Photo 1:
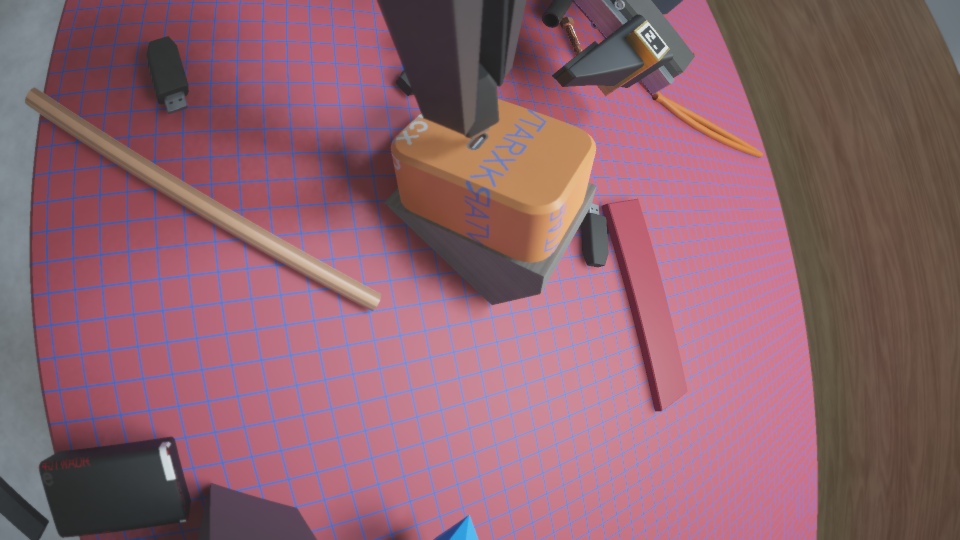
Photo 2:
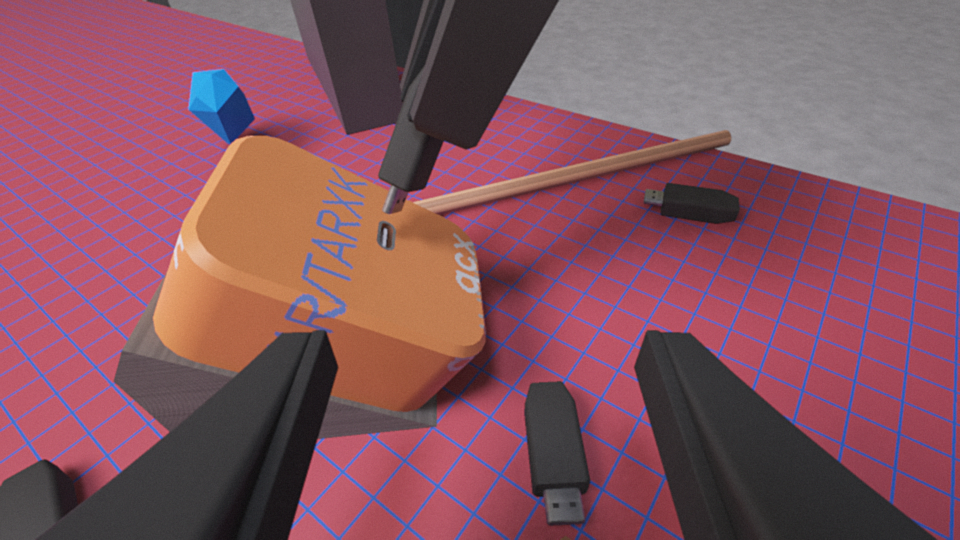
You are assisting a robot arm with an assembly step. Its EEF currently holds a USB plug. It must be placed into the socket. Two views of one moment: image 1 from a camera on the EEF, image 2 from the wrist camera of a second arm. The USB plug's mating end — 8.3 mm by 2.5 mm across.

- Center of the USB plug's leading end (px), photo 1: (479, 132)
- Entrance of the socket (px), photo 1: (477, 140)
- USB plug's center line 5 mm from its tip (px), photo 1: (478, 124)
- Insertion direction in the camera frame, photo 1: [0.00, 0.55, 0.83]
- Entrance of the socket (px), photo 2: (386, 235)
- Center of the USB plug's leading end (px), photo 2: (391, 211)
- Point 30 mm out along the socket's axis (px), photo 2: (452, 138)
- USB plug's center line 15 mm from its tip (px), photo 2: (414, 151)
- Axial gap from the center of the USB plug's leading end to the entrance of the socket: 6 mm
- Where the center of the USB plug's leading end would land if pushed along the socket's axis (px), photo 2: (380, 228)
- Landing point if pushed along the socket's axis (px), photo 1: (479, 145)
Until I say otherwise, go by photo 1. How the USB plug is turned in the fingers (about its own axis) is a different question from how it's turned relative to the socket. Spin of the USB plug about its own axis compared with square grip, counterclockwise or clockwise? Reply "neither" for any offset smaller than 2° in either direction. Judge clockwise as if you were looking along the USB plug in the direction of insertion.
Clockwise
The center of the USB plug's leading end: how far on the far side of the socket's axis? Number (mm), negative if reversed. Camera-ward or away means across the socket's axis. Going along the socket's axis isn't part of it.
-2
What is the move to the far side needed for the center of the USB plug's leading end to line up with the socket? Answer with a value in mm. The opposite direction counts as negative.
+2
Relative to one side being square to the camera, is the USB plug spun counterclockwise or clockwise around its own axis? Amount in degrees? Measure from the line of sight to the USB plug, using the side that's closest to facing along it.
Counterclockwise, 23°
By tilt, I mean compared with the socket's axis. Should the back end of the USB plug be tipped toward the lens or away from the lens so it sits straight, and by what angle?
Away from the lens, 21°
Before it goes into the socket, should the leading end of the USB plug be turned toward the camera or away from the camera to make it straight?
toward
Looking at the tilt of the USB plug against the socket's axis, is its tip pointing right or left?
Right
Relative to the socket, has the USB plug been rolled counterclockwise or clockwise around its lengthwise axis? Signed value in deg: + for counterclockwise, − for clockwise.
-30
